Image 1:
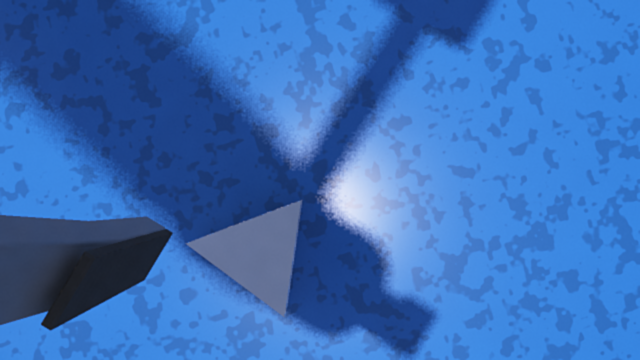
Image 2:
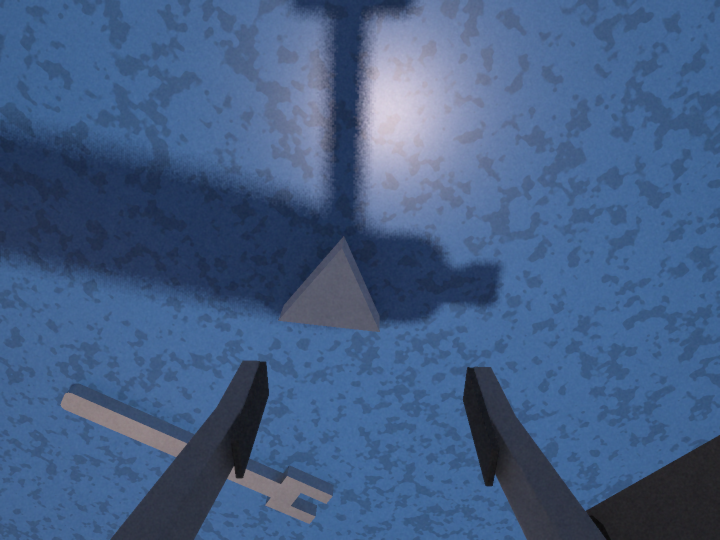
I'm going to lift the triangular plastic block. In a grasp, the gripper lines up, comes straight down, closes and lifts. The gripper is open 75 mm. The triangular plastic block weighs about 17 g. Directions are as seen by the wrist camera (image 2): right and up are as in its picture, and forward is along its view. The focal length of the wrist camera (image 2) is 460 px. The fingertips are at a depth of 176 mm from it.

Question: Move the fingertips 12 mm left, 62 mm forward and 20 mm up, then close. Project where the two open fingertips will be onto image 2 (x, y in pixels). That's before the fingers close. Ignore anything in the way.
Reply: [269, 310] and [414, 314]

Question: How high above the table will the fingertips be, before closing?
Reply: 11 mm

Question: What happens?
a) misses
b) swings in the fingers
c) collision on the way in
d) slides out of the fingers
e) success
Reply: e
